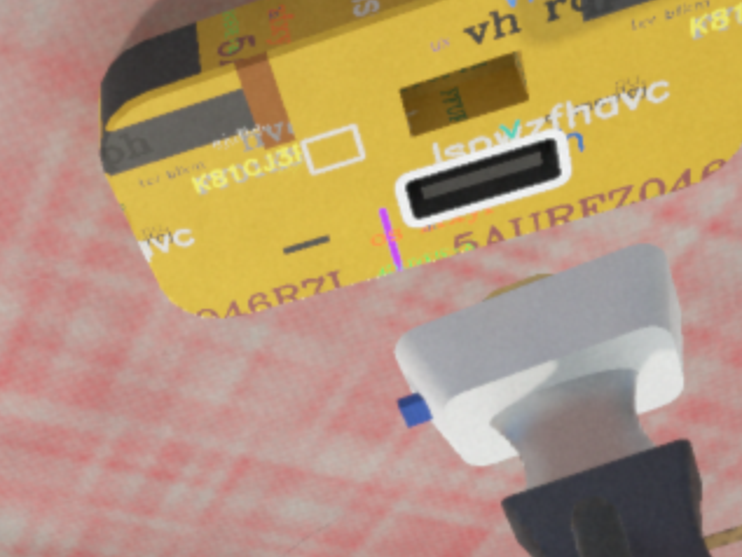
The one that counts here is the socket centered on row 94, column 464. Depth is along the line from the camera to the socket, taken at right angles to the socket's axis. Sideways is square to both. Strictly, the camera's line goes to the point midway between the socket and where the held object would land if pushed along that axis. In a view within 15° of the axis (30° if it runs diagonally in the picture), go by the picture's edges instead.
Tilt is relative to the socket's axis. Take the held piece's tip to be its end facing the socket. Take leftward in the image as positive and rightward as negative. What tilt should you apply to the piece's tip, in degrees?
-2°

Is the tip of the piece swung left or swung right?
It's swung left.

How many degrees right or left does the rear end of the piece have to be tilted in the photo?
2° left.

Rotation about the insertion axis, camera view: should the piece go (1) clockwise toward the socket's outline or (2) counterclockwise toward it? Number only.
1

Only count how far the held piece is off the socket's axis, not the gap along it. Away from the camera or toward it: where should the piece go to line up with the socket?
Toward it

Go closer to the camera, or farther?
Closer.

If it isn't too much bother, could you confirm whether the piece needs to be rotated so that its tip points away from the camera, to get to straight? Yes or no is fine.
No

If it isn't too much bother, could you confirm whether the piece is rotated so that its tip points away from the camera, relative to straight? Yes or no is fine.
Yes

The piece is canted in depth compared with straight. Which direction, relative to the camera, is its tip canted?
Away from the camera
